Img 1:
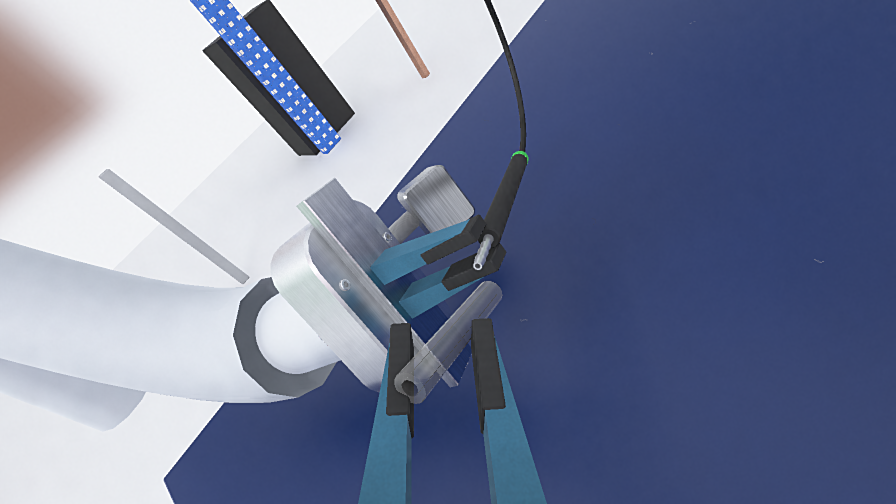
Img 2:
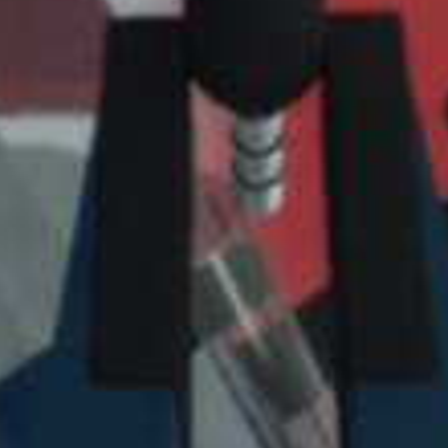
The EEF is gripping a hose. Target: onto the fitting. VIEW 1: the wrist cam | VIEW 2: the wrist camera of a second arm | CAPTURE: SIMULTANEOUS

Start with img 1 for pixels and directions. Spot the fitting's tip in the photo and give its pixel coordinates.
x=477, y=266
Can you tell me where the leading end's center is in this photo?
x=490, y=292
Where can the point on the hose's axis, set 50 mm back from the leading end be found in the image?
x=414, y=383
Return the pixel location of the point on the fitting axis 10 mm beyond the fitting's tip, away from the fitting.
x=471, y=281
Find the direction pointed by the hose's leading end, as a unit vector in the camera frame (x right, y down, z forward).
[0.45, -0.35, 0.82]
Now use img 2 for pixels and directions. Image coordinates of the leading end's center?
x=190, y=213
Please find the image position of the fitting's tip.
x=258, y=196
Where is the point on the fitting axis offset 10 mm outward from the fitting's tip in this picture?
x=260, y=252
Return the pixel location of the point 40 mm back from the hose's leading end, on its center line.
x=292, y=418
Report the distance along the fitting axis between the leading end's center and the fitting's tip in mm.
11.5 mm
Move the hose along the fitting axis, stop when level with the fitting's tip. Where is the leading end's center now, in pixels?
x=184, y=147
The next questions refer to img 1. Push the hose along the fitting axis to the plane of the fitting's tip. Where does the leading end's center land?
x=496, y=273
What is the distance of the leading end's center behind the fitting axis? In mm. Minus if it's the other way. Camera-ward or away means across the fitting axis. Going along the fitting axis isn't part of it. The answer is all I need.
0.3
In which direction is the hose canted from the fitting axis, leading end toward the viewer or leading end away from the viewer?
away
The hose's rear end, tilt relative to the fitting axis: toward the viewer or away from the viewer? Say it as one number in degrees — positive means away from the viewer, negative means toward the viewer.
-4.3
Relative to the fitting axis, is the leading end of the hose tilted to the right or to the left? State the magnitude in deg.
right, 12.3°
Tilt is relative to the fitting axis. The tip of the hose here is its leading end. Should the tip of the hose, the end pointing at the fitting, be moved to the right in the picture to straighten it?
No
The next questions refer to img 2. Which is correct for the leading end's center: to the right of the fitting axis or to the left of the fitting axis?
left
